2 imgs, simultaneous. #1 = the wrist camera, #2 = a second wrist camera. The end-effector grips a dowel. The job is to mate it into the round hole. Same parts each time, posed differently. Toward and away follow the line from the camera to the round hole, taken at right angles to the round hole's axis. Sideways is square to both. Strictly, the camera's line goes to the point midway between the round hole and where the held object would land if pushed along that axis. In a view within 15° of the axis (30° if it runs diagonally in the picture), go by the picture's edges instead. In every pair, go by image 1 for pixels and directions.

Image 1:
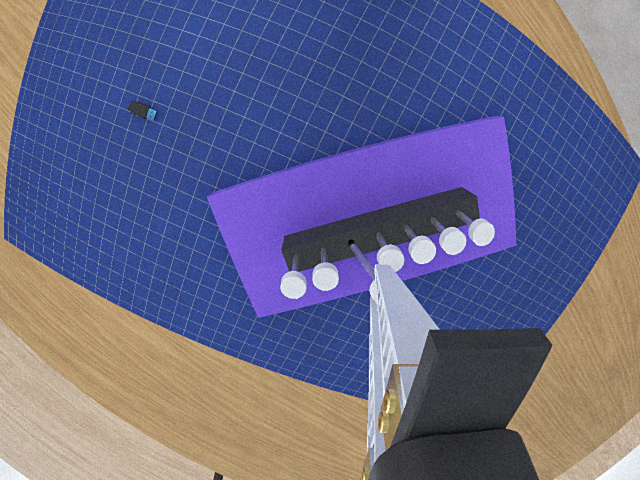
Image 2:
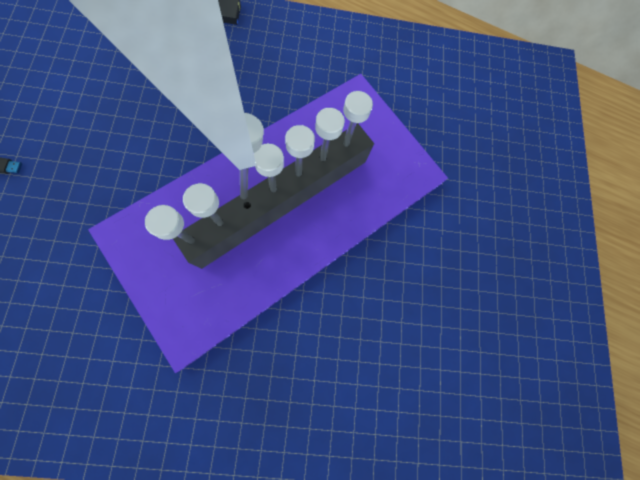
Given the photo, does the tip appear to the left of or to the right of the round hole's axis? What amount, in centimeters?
Right, 0.1 cm

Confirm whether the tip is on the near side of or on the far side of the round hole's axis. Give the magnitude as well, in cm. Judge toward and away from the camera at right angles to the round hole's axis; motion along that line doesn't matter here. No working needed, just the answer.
Near side, 0.2 cm

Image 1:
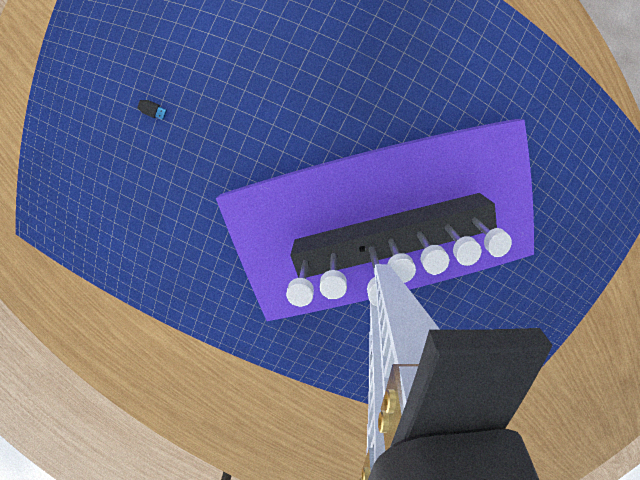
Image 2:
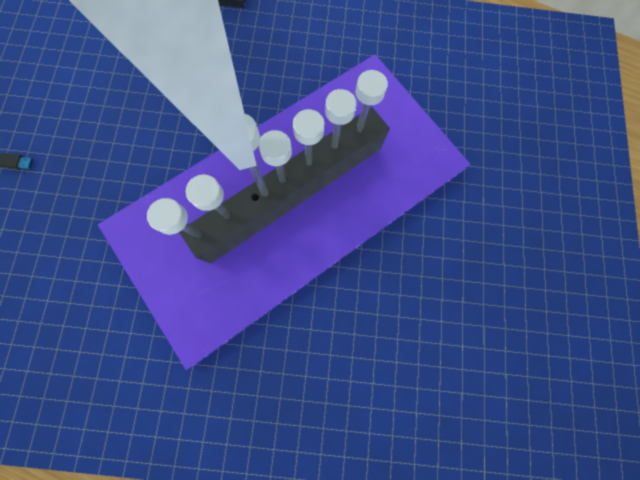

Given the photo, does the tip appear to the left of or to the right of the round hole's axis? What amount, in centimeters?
Right, 0.6 cm

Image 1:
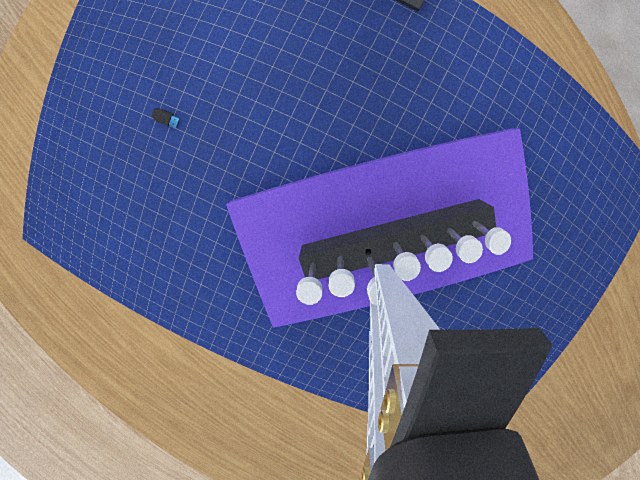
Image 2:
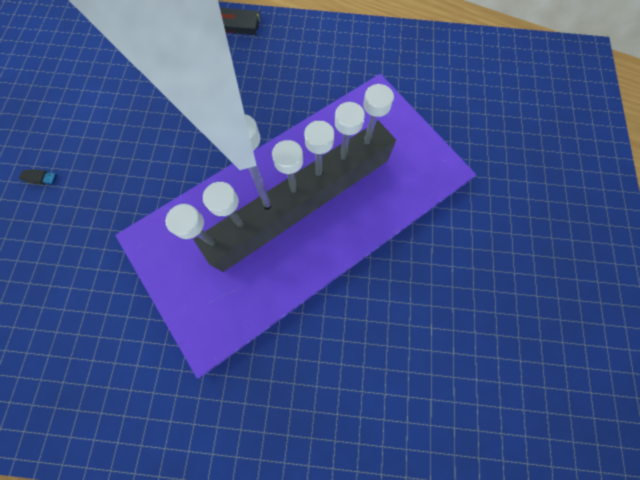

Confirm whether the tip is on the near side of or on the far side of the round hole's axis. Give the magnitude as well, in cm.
Far side, 0.2 cm

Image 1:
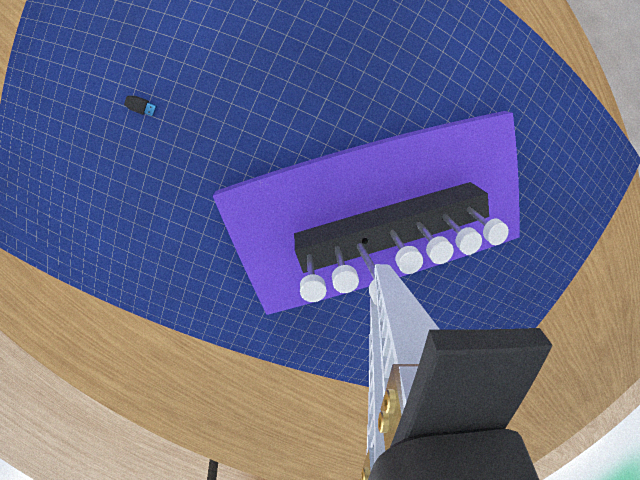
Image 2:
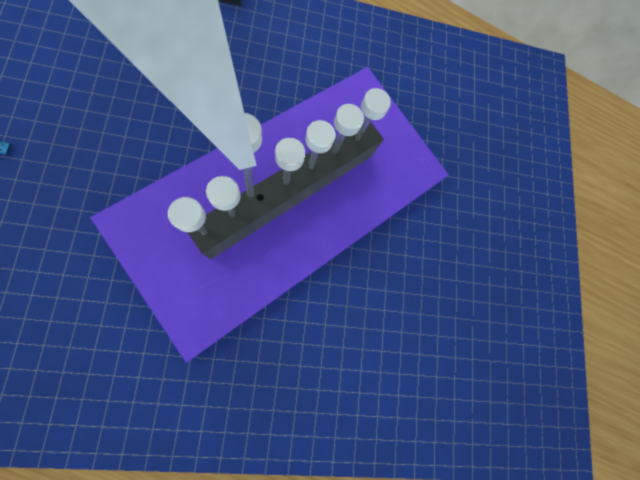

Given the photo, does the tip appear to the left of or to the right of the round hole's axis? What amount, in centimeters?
Left, 0.4 cm

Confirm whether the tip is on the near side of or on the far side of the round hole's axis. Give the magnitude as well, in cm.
Near side, 0.3 cm

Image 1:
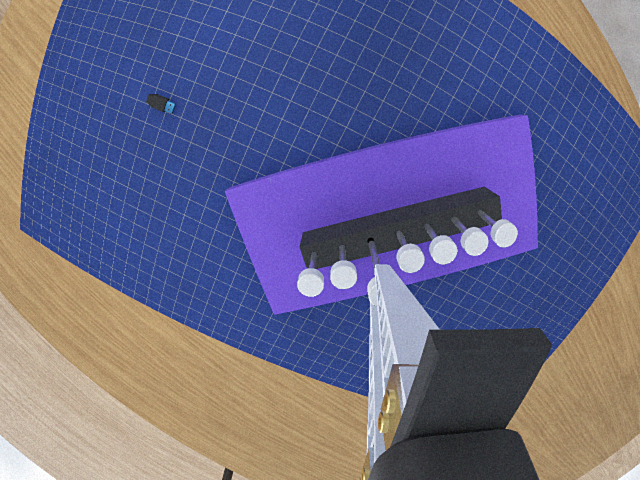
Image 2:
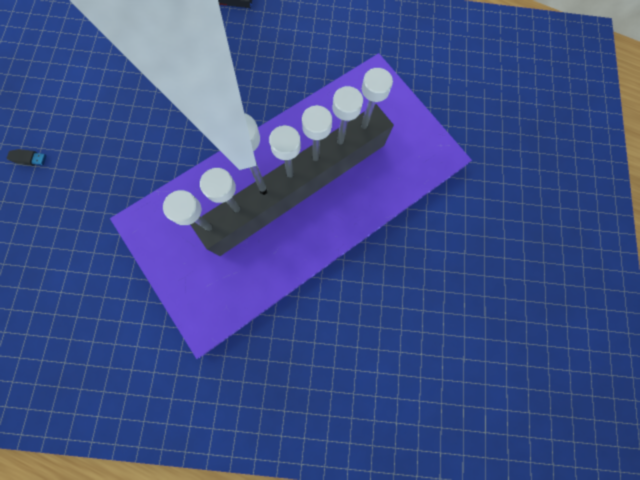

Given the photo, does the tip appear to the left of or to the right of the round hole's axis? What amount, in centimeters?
0.0 cm

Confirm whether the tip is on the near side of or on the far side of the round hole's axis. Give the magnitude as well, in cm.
0.0 cm
